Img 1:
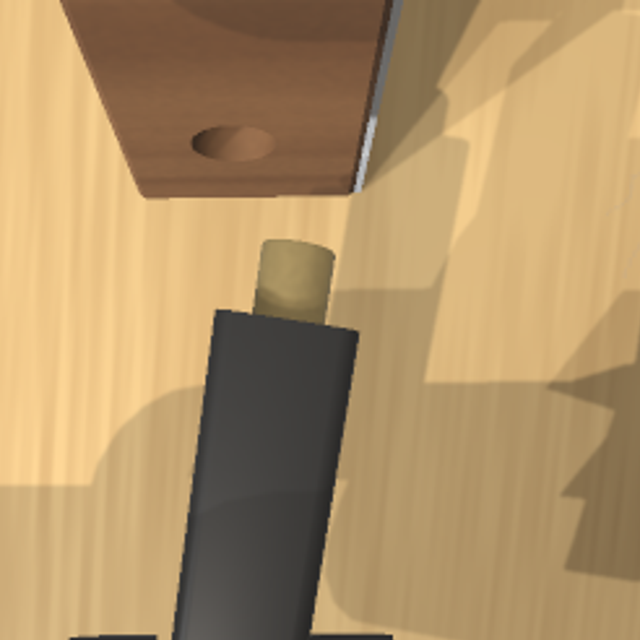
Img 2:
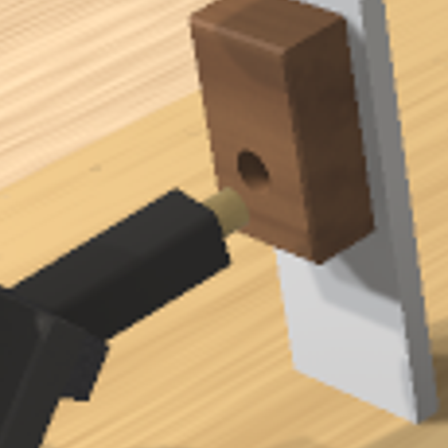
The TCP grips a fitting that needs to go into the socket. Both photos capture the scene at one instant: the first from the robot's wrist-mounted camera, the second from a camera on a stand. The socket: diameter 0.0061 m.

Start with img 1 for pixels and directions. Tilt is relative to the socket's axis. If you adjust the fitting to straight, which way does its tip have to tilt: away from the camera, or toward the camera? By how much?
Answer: Away from the camera, 7 degrees

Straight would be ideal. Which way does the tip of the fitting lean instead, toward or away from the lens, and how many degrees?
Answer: Toward the lens, 7°

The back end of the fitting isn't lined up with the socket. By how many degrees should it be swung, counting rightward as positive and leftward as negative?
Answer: +9°

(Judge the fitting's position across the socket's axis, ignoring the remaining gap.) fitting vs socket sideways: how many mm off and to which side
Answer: 4.6 mm, right
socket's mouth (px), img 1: (233, 144)
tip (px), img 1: (299, 247)
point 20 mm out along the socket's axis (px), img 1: (237, 429)
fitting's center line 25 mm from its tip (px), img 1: (248, 587)
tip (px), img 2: (237, 205)
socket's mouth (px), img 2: (253, 172)
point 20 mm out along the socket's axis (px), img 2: (138, 241)
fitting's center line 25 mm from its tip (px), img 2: (74, 304)
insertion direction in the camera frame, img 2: [0.74, -0.47, 0.49]
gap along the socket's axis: 7.2 mm
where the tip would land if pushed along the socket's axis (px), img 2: (278, 180)
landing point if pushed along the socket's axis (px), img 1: (298, 142)
